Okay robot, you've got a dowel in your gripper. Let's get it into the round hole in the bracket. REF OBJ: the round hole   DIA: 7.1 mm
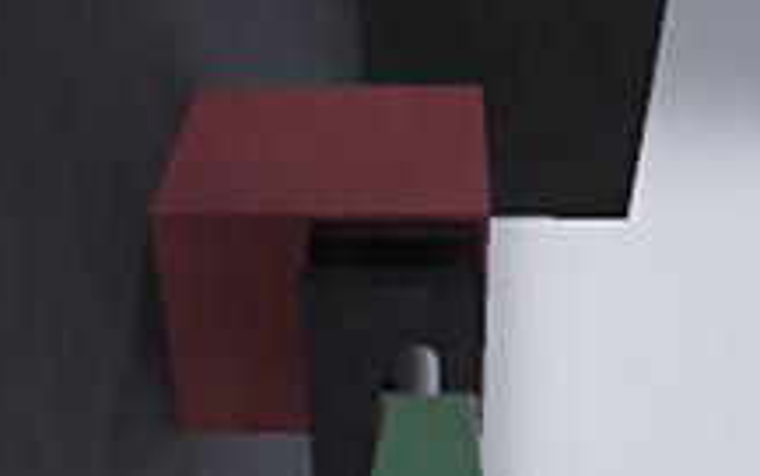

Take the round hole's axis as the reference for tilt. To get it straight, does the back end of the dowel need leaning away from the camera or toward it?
Away from the camera

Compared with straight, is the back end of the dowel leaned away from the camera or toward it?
Toward the camera

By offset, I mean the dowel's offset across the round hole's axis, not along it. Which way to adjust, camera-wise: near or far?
Far.

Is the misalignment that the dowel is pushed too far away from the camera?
No

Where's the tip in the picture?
(416,363)

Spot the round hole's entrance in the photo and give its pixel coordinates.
(398,397)

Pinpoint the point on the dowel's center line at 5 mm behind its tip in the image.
(416,380)

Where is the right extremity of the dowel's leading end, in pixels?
(437,364)

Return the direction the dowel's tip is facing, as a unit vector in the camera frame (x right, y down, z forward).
[0.00, -0.43, 0.90]

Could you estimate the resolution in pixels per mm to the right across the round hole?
6.2

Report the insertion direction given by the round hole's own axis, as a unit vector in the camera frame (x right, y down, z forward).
[0.01, -0.58, 0.81]

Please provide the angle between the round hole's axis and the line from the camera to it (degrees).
39

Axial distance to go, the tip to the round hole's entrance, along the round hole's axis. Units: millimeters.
21.0 mm

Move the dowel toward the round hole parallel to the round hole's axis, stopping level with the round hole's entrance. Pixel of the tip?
(418,278)

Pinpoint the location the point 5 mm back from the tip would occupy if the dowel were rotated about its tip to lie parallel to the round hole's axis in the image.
(416,386)
